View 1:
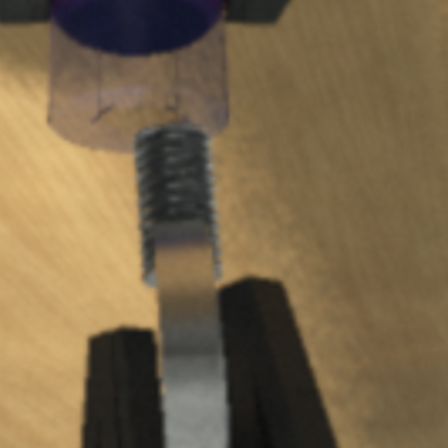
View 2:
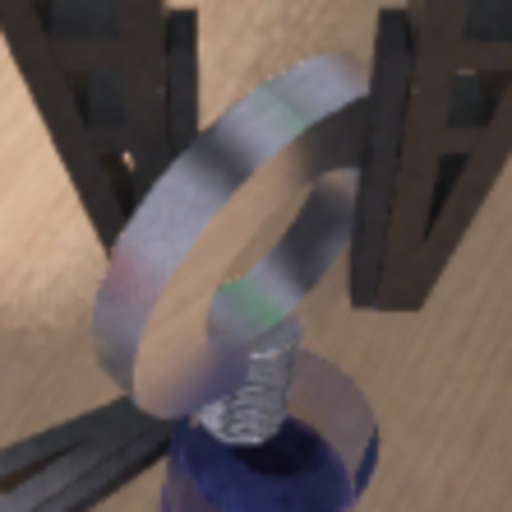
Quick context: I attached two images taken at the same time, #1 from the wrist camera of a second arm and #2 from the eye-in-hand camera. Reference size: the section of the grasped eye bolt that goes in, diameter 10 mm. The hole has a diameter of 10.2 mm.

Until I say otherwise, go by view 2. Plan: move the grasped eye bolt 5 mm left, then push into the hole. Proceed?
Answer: No. That move goes the wrong way. Tilt the grasped eye bolt's rear end 3° right, pivoting on its tip. Shift the grasped eye bolt 5 mm right. Then guide it straight in.
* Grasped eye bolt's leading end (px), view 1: (171, 136)
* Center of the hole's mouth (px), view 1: (138, 124)
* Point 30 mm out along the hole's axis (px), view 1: (141, 357)
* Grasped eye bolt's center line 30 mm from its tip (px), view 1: (189, 373)
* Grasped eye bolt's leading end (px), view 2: (241, 406)
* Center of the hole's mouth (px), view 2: (278, 431)
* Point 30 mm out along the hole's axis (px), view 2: (326, 281)
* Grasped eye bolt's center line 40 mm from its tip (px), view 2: (272, 179)
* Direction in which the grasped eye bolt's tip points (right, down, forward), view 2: [-0.05, 0.60, 0.80]
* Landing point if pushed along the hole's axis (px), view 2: (238, 417)
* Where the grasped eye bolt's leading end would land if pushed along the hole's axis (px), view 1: (170, 117)
